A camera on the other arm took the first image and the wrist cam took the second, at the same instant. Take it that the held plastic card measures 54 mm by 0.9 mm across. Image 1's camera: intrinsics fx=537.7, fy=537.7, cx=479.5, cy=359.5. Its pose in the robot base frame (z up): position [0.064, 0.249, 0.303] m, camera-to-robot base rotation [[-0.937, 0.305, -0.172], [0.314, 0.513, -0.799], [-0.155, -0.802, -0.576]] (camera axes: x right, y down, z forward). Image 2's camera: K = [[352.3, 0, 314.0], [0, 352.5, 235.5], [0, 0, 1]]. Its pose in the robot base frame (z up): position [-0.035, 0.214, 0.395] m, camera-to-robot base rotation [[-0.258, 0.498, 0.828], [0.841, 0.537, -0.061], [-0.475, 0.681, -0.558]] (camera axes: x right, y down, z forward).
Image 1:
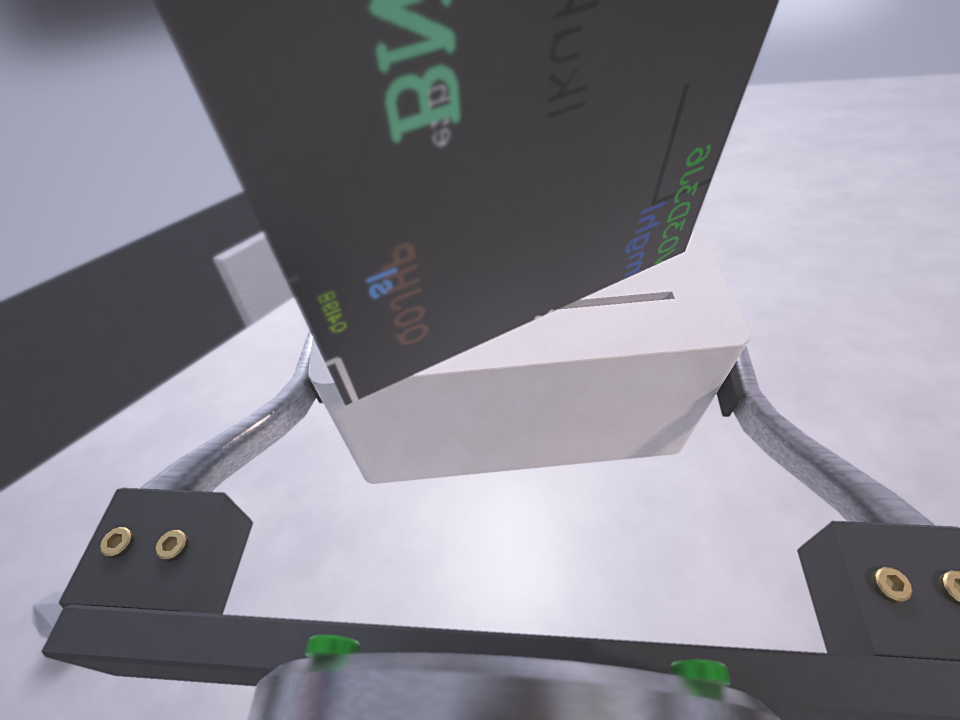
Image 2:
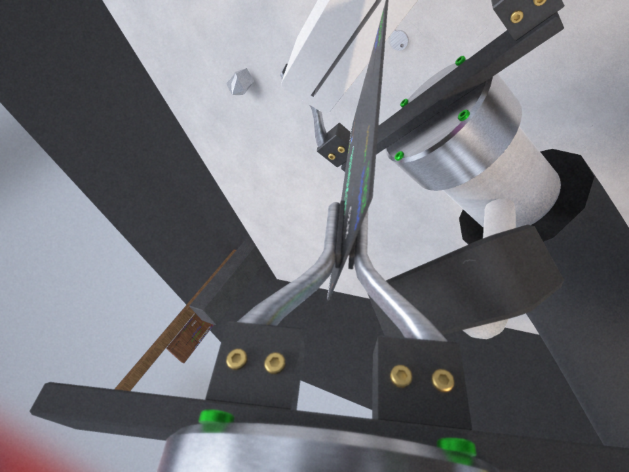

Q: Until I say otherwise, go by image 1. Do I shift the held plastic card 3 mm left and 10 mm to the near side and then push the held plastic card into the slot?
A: No. That move goes the wrong way. Twist the held plastic card 23 deg clockwise, as seen from its rear end. Move the held plastic card 3 mm left and 10 mm to the far side. Then push it straight in.
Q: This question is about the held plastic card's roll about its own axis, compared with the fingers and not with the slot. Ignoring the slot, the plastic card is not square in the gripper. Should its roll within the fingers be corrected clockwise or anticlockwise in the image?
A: Anticlockwise
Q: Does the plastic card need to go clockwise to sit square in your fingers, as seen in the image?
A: No
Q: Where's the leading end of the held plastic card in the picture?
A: (528, 320)
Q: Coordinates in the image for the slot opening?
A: (509, 310)
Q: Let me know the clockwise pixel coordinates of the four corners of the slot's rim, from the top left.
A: (346, 321), (668, 291), (671, 299), (346, 329)
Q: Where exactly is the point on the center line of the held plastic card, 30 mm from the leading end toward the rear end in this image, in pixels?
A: (541, 114)
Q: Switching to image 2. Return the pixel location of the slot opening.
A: (345, 48)
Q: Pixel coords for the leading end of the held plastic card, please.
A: (366, 74)
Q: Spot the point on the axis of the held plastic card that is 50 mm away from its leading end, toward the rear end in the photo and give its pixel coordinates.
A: (356, 164)
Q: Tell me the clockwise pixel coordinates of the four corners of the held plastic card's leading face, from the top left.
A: (384, 3), (387, 4), (353, 125), (352, 125)
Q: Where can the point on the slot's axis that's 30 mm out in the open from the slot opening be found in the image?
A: (336, 92)
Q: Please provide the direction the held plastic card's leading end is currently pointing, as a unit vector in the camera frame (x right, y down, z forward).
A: [0.15, -0.82, 0.55]
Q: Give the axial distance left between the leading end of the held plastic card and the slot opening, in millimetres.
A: 10 mm
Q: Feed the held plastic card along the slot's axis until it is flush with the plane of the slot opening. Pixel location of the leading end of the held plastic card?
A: (368, 60)
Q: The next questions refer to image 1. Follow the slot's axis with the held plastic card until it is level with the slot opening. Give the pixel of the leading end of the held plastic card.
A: (526, 361)
